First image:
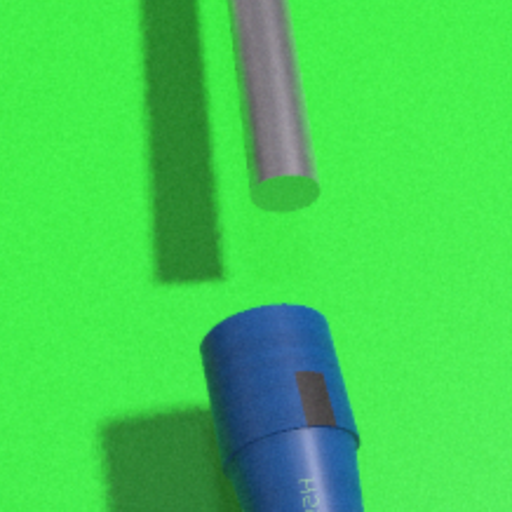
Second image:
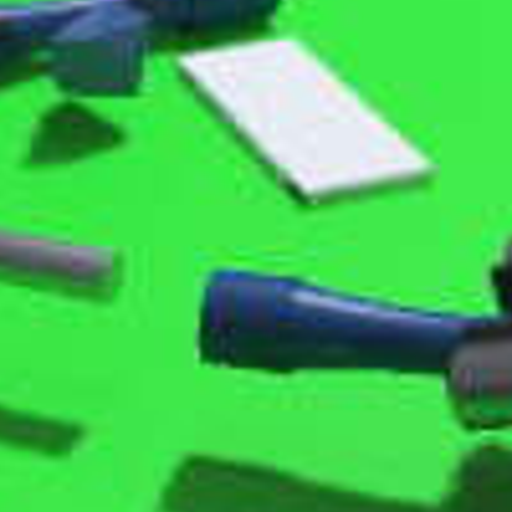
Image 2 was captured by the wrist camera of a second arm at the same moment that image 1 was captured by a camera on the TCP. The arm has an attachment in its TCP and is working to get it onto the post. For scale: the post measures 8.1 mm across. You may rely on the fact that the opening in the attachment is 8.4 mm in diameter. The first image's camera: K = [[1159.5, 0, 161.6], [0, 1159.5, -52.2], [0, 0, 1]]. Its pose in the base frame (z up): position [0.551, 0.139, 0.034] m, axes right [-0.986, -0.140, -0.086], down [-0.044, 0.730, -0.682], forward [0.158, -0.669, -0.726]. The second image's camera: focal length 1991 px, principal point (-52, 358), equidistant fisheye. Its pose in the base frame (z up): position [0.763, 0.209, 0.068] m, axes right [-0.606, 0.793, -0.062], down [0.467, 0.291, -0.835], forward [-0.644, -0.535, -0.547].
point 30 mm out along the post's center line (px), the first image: (324, 464)
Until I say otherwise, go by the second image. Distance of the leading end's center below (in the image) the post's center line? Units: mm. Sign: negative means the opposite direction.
+2.7
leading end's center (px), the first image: (263, 335)
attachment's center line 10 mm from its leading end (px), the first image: (285, 429)
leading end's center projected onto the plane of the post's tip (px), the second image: (102, 294)
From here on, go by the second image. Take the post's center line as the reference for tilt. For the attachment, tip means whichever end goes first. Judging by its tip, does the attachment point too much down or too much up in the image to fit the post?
down
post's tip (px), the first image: (285, 194)
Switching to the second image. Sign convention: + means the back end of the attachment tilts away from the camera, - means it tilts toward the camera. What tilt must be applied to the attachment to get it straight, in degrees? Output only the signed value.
-4
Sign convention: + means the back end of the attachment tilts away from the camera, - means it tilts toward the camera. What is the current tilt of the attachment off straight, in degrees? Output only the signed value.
+4
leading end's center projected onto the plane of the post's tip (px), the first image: (247, 198)
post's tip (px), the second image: (114, 278)
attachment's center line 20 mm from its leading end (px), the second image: (347, 333)
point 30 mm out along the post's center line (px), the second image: (309, 317)
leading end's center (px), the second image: (209, 316)
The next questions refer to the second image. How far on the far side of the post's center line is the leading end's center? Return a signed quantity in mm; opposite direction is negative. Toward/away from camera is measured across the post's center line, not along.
-3.5
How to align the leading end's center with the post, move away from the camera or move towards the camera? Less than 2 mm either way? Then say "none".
away
